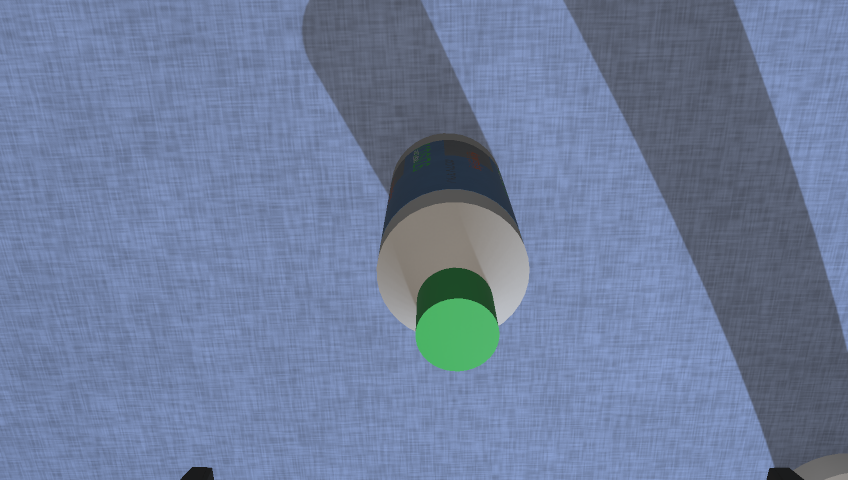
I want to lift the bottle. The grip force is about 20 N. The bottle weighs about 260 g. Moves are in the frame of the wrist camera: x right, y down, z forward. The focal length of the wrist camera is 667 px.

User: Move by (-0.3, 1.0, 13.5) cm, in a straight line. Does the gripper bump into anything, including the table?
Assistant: No

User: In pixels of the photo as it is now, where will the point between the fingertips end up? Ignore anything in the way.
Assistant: (446, 375)

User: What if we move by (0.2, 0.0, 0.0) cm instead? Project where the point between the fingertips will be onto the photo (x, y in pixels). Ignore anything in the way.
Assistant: (498, 477)
